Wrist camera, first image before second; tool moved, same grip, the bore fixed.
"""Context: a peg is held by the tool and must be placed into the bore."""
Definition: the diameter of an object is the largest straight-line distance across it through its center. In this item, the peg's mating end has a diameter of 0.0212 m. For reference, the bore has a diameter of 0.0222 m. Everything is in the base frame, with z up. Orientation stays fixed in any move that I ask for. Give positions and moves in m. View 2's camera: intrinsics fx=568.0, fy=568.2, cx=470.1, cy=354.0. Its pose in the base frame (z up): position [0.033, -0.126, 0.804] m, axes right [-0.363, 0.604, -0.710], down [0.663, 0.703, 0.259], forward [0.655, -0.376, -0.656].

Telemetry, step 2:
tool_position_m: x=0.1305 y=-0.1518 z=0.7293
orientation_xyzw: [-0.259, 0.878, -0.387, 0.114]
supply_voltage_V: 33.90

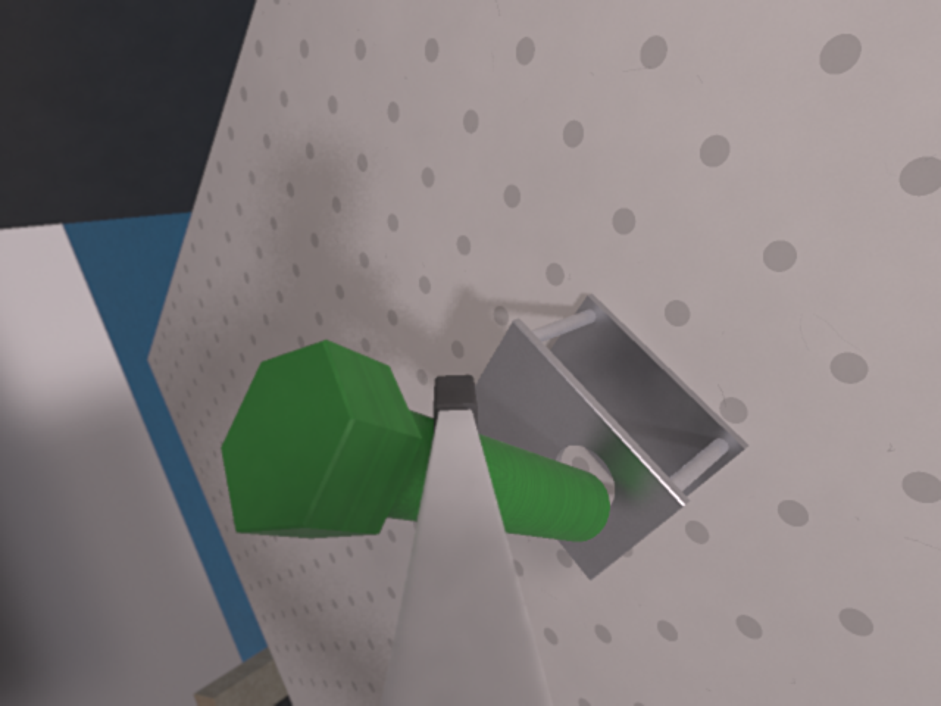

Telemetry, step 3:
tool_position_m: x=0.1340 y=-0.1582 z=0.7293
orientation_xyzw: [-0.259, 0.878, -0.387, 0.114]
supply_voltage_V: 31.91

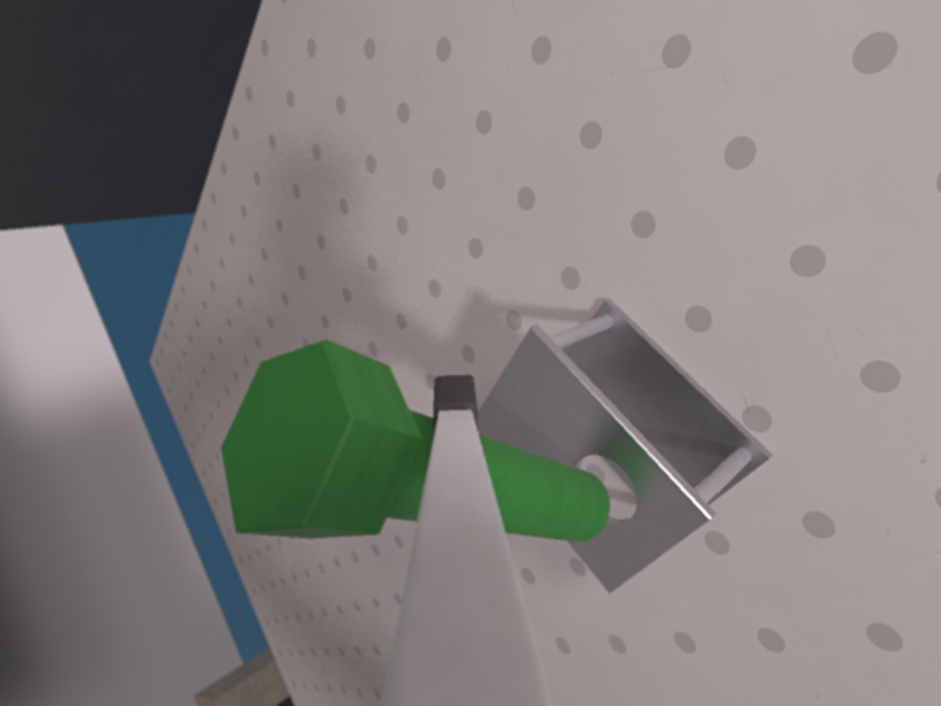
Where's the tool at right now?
x=0.1340 y=-0.1582 z=0.7293

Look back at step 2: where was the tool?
x=0.1305 y=-0.1518 z=0.7293
